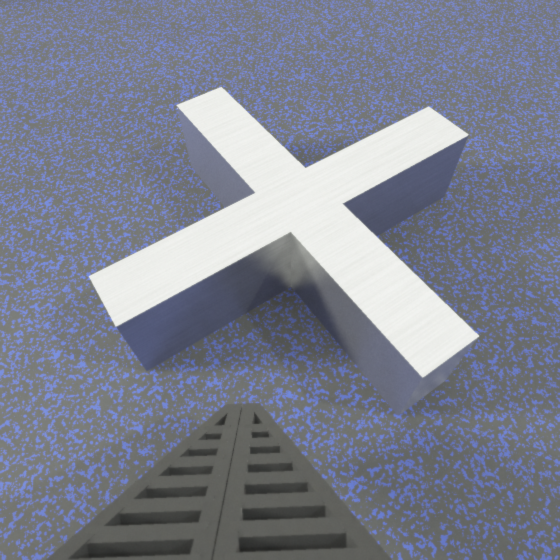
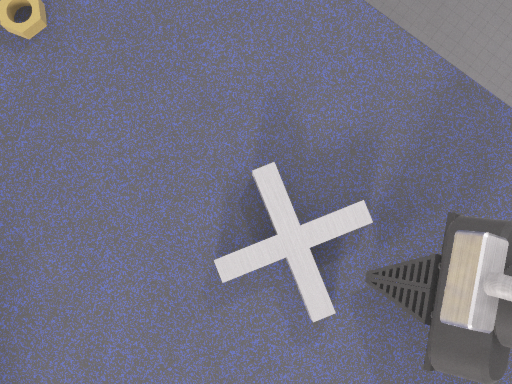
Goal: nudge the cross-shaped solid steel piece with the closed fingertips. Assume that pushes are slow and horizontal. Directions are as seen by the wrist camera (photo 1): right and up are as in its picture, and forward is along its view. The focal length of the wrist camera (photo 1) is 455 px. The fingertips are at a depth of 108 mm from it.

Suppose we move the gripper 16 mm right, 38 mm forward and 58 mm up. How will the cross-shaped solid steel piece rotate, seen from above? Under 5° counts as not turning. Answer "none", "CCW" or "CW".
none

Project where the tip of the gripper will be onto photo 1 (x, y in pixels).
[302, 210]

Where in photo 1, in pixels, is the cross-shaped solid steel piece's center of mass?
[297, 229]

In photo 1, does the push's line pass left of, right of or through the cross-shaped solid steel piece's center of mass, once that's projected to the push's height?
Through it
